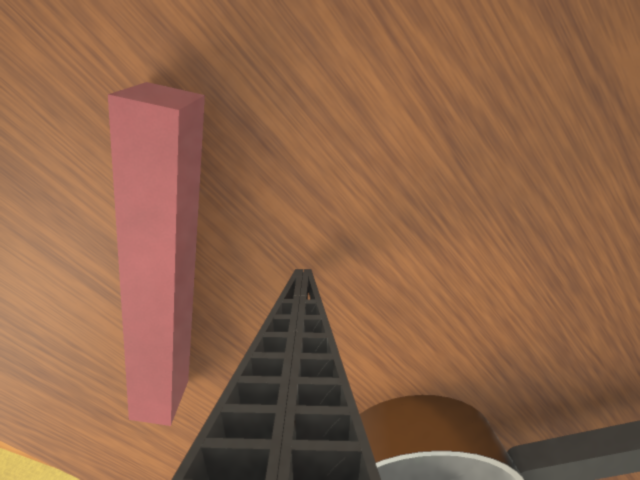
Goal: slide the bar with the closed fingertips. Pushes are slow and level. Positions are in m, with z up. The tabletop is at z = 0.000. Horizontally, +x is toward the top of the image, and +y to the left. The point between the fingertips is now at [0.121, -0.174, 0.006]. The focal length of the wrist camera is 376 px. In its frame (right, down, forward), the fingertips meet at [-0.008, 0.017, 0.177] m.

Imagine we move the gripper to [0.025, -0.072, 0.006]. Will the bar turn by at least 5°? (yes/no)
yes

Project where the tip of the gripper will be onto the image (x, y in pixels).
[139, 404]

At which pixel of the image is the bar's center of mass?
[160, 283]
